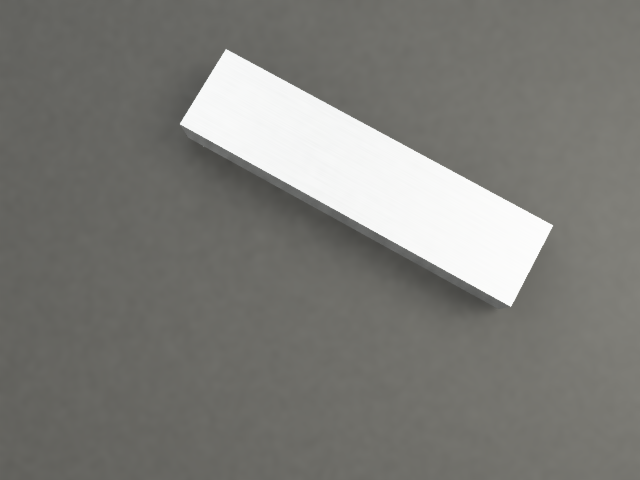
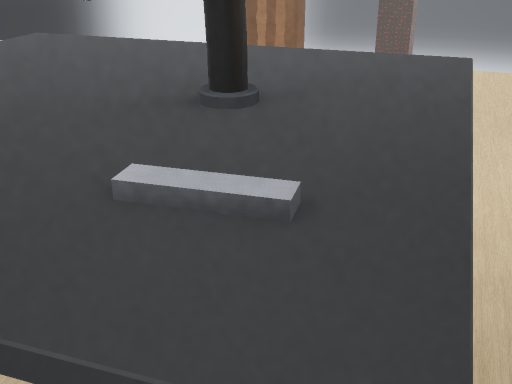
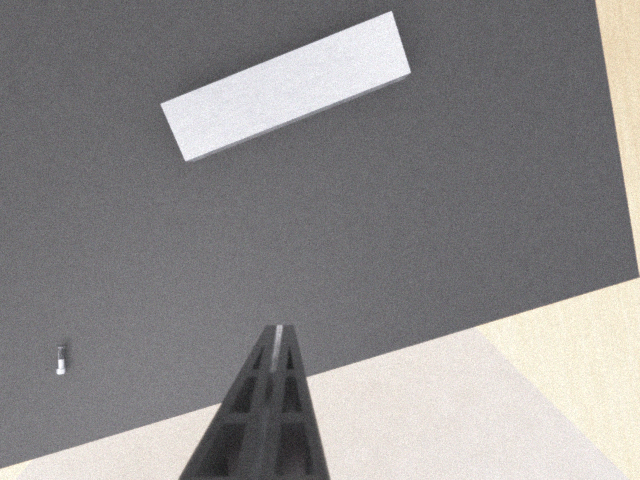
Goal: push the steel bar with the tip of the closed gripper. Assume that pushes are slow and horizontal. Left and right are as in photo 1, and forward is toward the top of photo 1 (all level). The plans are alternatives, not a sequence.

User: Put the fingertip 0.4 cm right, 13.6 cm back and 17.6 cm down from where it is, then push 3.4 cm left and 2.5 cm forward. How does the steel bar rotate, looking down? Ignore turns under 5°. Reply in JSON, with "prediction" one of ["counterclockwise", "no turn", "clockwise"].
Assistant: {"prediction": "no turn"}

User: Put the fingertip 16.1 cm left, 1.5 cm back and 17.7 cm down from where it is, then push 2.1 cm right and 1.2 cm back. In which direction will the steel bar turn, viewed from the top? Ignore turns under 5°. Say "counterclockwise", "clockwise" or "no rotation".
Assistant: no rotation

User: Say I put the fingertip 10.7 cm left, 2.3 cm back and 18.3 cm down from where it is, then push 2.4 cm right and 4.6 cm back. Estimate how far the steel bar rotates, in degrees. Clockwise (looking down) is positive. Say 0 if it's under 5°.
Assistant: -14

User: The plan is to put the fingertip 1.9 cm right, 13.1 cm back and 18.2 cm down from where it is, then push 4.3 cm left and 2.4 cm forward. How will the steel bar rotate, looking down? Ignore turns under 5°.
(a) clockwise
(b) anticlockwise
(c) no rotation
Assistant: c

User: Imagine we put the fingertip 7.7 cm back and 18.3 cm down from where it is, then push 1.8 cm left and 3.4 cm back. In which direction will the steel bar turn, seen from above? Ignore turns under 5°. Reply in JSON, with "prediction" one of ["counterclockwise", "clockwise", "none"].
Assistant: {"prediction": "clockwise"}

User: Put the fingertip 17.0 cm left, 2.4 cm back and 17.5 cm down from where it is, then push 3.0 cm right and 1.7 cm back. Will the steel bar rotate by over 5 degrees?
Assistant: No

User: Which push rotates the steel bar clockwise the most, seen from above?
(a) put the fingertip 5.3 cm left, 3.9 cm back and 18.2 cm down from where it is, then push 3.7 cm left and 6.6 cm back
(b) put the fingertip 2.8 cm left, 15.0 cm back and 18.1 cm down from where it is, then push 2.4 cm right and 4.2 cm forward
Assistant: (a)
